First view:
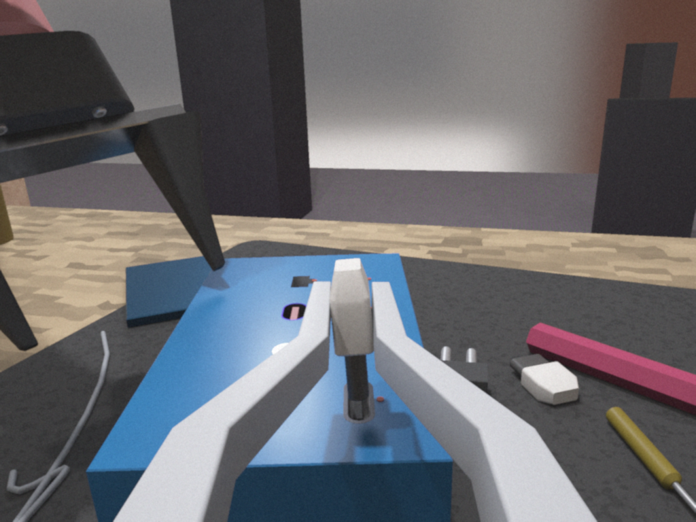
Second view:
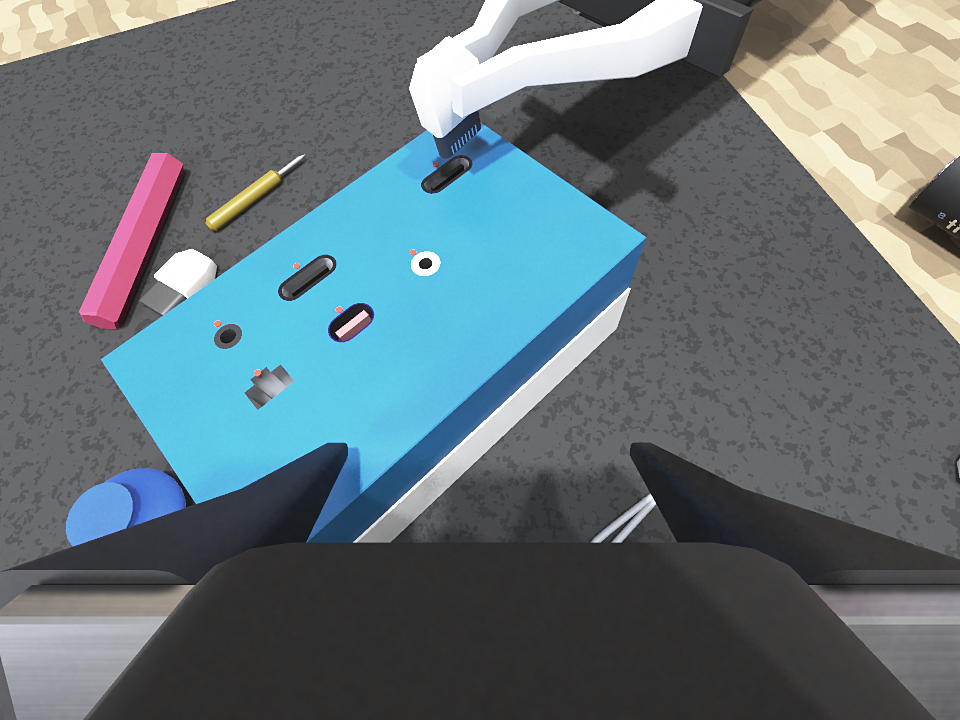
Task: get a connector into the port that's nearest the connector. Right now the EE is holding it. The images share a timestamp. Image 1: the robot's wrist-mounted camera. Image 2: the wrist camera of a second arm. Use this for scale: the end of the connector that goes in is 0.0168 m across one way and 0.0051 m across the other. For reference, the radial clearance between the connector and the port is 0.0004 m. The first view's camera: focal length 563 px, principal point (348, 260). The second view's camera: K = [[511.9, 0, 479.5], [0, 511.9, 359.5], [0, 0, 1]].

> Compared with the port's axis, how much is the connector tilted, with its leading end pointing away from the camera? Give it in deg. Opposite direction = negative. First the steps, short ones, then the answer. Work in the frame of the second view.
If it were straight, the connector would be seen about 49° from end-on
It's seen about 42° from end-on
Its top leans 49 - 42 = 7° nearer to the camera, so its leading end points further from the camera
So: 7
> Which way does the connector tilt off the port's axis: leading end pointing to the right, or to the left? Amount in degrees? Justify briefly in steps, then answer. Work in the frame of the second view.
Leading end at (460, 140)
30 mm back along its center line: (439, 59)
If it were straight, that would be at (448, 47)
The difference has a component of 10.1 px to the left
At about 3.82 px/mm, that's 10.1 / 3.82 = 2.6 mm
Its top leans asin(2.6 / 30) = 5° that way, so its leading end points to the right
So: 5° right
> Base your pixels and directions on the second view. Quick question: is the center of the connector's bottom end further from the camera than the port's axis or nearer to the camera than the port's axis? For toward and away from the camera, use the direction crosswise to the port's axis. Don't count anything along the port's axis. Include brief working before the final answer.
The second view: leading end at (460, 140), port at (446, 174)
The first view: leading end at (358, 386), port at (358, 400)
Let g be the gap along the axis, d the offset away from the second view's camera, and s the offset to the right in the second view
s ≈ 5.8 mm
In the second view it looks 9.3 mm out along the axis: 0.72 g + 0.7 d - 0.02 s = 9.3
In the first view it looks 3.4 mm out along the axis: 0.83 g - 0.33 d - 0.46 s = 3.4
Solving: g = 9.0 mm, d = 4.2 mm
So: Further
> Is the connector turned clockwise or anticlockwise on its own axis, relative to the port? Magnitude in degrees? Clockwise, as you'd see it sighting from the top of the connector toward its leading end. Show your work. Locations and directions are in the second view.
Across its leading end, its midline runs from (441, 157) to (478, 123)
Matched to the port, that would run from (441, 157) to (478, 123)
So it's rolled about 0°
So: 0°
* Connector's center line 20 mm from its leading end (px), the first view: (351, 309)
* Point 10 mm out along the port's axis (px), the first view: (357, 367)
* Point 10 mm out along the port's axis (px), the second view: (442, 149)
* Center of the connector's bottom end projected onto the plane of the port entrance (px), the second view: (462, 162)
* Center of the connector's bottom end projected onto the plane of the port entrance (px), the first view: (359, 416)
